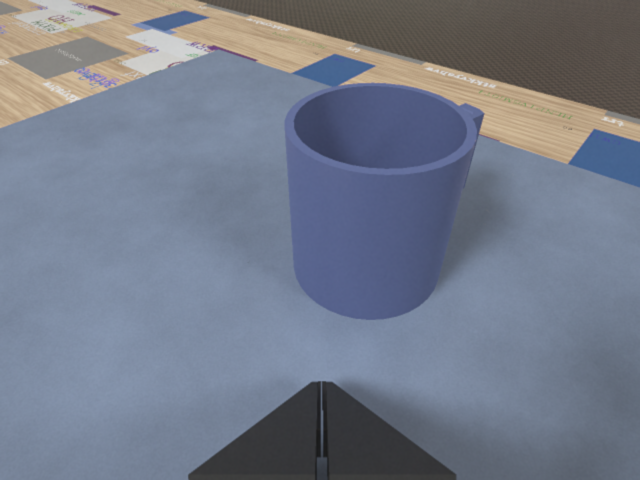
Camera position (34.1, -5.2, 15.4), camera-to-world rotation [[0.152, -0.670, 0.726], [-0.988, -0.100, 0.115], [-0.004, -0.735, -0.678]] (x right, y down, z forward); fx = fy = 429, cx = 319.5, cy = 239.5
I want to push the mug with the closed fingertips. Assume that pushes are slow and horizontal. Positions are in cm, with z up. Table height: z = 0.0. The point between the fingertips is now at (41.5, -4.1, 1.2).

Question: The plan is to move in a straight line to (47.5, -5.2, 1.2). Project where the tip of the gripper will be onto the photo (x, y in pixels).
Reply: (365, 272)

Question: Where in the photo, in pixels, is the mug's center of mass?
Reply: (380, 205)

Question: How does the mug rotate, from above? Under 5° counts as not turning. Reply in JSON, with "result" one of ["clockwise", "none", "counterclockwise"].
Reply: {"result": "none"}

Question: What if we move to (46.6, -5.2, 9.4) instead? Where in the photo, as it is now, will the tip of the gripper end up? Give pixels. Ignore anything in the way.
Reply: (381, 110)

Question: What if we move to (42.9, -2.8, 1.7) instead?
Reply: (291, 346)

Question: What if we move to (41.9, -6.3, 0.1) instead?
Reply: (383, 405)

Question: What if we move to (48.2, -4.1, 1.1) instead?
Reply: (343, 262)

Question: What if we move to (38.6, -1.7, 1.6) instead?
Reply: (228, 462)
